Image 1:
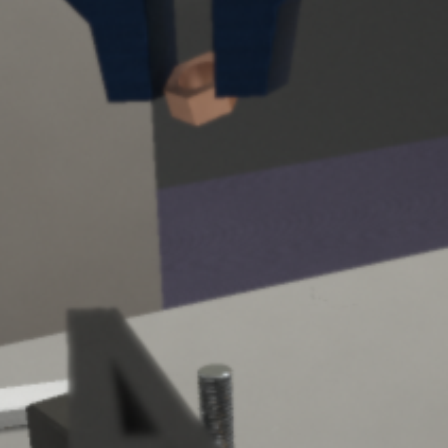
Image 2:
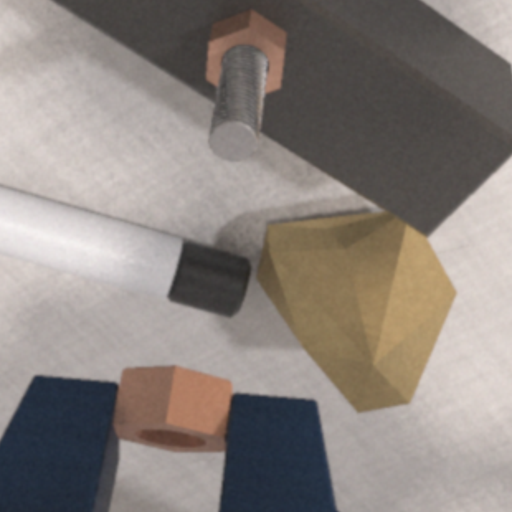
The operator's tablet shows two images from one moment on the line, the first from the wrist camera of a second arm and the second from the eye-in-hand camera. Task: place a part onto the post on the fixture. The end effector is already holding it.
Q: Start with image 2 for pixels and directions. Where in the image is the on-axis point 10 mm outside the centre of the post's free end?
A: (225, 193)
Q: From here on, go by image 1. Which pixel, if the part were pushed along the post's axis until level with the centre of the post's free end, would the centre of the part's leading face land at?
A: (215, 362)
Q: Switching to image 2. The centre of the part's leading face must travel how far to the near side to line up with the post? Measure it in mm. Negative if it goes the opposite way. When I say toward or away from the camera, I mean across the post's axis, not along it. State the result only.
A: -3.2
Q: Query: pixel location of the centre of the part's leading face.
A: (179, 381)
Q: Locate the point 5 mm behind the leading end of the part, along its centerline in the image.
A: (170, 437)
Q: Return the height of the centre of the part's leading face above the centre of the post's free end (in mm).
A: 42.8 mm
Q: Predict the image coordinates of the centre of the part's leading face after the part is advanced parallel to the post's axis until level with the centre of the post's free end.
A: (224, 118)
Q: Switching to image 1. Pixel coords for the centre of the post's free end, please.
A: (214, 370)
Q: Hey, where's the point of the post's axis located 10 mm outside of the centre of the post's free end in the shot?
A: (213, 313)
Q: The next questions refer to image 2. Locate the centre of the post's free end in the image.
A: (233, 142)
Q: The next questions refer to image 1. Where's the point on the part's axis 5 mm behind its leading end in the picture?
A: (198, 75)
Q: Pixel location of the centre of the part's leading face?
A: (207, 103)
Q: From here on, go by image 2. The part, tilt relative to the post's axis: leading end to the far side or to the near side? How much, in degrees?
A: Near side, 30°
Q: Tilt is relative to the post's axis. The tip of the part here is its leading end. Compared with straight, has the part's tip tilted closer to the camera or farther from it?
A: Closer to the camera.
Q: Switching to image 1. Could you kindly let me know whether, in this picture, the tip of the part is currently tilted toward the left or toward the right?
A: The tip is tilted toward the right.
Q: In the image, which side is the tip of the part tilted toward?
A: Right
